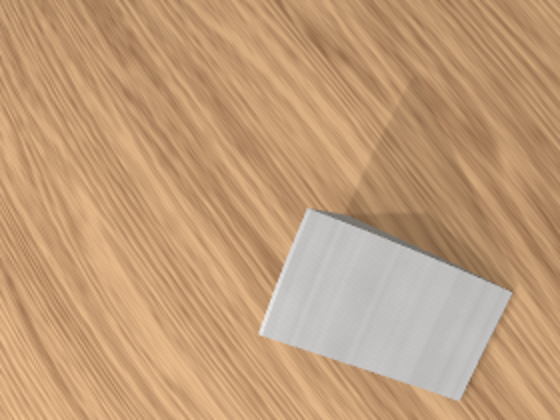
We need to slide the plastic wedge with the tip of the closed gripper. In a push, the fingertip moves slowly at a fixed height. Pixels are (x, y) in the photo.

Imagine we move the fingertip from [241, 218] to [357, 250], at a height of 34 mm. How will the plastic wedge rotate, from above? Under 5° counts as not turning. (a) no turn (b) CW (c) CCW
b
